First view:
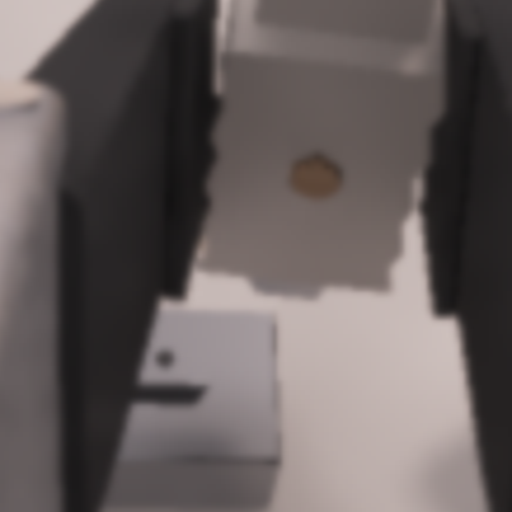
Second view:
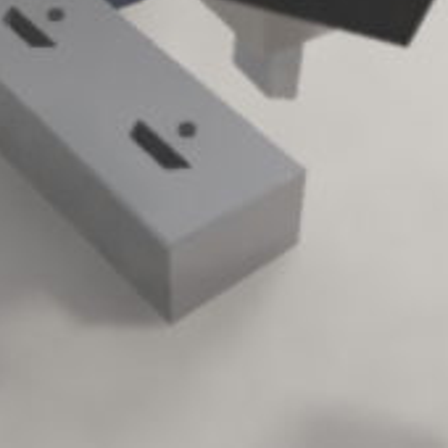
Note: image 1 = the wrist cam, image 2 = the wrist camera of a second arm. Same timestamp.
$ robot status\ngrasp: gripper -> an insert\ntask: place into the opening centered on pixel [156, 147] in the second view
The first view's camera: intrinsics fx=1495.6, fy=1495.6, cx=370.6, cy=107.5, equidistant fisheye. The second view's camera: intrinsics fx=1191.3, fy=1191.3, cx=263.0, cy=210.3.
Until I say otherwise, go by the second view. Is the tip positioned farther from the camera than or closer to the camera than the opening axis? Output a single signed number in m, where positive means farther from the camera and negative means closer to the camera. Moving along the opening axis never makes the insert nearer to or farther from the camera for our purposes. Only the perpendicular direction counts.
-0.006
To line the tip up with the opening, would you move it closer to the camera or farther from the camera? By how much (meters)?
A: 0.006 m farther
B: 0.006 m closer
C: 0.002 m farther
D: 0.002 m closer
A
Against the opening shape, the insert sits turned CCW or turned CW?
CW
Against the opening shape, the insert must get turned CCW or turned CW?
CCW
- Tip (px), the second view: x=259, y=77
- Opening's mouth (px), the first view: x=165, y=394
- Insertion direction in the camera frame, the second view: [-0.05, 0.67, 0.74]
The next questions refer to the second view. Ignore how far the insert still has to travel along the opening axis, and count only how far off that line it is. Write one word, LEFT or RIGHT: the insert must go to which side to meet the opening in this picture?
LEFT
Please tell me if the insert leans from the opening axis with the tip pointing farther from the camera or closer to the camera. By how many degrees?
Closer, 2 degrees
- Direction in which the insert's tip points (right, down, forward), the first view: [-0.15, 0.66, 0.73]
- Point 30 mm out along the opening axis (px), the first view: x=183, y=231
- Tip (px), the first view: x=286, y=288
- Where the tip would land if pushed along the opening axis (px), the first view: x=268, y=364
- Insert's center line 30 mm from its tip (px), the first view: x=327, y=74
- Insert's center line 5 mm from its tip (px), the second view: x=264, y=33
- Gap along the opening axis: 0.015 m
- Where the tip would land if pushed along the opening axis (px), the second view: x=252, y=190
